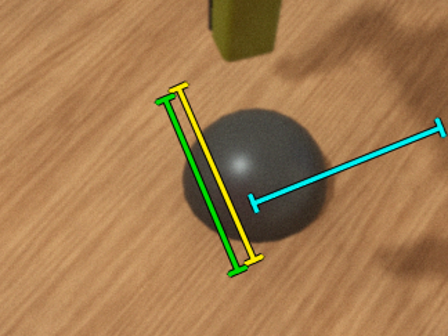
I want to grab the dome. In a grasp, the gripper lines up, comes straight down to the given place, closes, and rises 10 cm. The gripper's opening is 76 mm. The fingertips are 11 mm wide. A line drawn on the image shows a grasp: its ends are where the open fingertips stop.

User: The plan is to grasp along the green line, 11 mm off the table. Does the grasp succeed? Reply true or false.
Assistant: false
